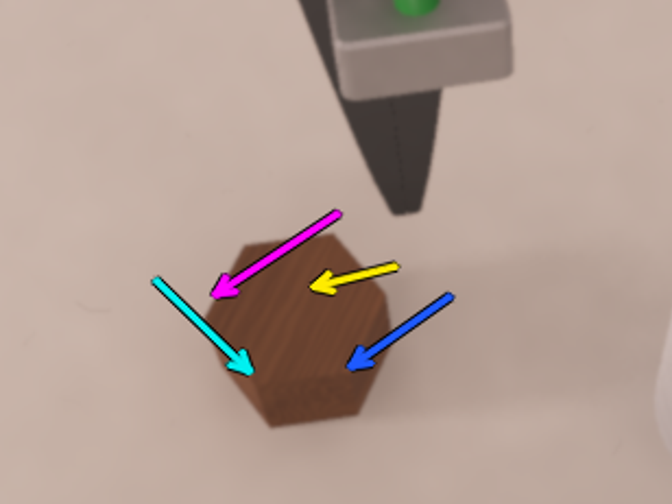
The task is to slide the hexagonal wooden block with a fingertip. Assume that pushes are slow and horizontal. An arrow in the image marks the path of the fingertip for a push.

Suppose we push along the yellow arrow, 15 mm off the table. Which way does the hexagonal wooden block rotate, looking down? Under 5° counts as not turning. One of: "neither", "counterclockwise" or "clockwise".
counterclockwise
